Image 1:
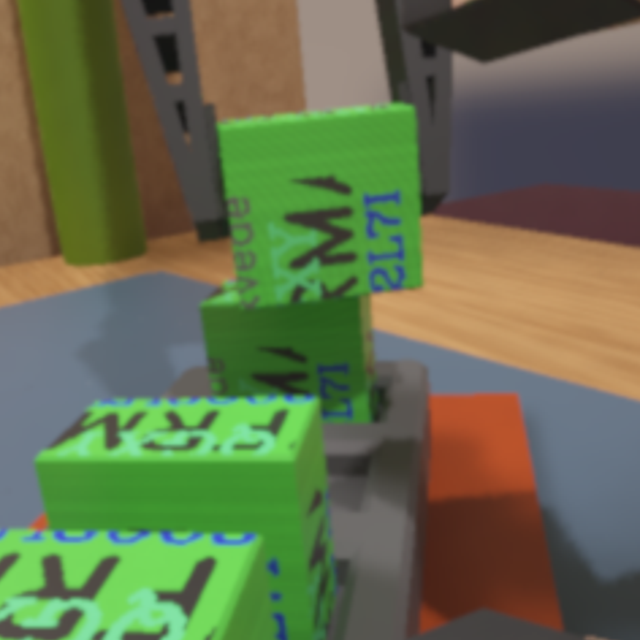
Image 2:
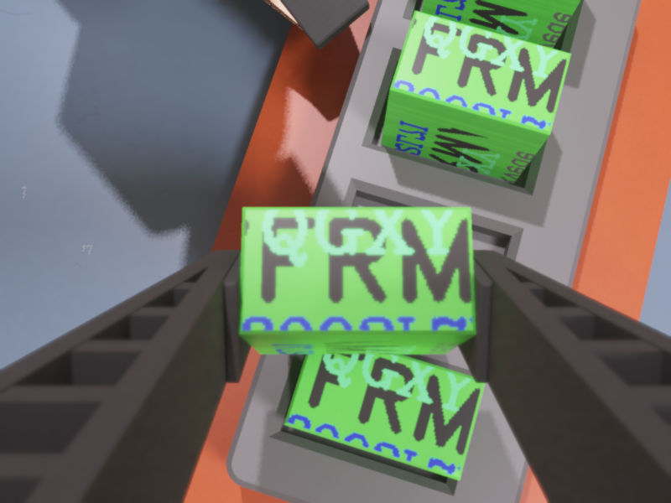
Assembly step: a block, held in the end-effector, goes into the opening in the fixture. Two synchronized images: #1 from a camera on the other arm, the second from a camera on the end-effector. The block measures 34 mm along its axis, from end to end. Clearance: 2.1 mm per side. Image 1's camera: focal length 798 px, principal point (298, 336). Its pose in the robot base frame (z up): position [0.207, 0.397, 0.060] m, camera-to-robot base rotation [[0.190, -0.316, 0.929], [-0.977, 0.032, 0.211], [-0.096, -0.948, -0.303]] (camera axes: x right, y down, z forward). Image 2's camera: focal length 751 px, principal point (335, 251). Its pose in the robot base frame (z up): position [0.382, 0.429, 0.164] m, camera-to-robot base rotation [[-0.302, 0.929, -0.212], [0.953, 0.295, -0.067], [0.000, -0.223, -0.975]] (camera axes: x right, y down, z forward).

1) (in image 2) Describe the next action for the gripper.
Twist the block 17.2° clockwise, as seen from its upper end. Move the block 17.1 mm right and 16.1 mm toward the top of the picture. Then guide it straight in.
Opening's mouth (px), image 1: (263, 473)
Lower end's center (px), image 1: (325, 288)
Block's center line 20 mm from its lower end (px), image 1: (317, 187)
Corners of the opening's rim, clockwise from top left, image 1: (185, 446), (372, 444), (358, 506), (143, 504)
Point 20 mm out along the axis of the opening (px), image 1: (251, 374)
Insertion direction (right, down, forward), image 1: [0.10, 0.95, 0.30]
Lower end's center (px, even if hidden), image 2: (352, 303)
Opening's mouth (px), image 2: (421, 256)
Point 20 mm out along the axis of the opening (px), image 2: (431, 236)
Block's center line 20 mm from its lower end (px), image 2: (354, 285)
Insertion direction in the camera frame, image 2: [0.00, 0.22, 0.97]
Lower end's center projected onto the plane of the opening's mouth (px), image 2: (349, 324)
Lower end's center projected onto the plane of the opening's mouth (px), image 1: (338, 427)
